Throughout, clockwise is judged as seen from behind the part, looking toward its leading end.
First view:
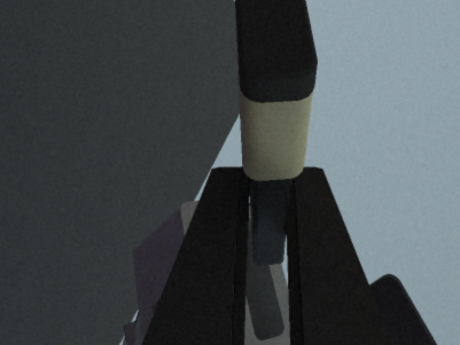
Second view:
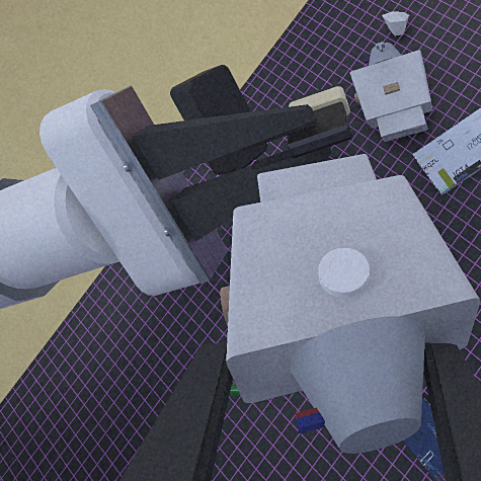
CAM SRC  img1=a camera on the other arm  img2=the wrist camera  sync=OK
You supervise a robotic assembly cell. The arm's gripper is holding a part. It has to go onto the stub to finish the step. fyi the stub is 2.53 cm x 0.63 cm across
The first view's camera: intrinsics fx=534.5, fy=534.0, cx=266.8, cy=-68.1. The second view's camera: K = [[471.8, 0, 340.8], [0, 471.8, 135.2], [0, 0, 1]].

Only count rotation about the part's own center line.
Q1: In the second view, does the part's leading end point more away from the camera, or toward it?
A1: away
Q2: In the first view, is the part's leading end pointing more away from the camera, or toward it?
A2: toward
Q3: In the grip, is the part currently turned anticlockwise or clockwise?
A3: anticlockwise
